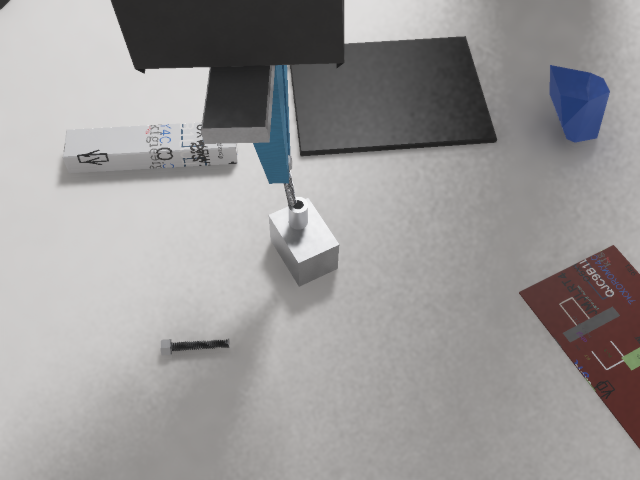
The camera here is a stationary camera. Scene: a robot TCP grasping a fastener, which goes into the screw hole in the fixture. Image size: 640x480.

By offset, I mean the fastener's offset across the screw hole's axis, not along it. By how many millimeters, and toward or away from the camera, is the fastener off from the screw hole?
1.2 mm away from the camera.
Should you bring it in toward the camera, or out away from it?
In toward the camera
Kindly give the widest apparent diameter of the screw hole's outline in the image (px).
12
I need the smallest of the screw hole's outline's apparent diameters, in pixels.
9
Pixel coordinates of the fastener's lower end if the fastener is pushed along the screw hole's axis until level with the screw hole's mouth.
[292, 202]
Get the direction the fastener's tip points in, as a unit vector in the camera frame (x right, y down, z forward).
[0.09, 0.55, 0.83]
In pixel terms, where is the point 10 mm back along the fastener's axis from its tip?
[289, 187]
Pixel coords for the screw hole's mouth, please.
[298, 204]
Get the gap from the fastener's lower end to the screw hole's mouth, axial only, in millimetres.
0.3
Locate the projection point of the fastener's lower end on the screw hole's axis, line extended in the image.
[298, 204]
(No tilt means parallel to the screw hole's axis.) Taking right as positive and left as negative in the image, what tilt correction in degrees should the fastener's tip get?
-6°
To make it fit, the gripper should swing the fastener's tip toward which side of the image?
Left
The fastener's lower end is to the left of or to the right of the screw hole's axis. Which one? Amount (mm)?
2.4 mm left
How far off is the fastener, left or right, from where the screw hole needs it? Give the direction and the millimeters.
2.4 mm left
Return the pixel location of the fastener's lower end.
[292, 202]
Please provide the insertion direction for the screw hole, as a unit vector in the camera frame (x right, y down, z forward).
[-0.01, 0.55, 0.83]
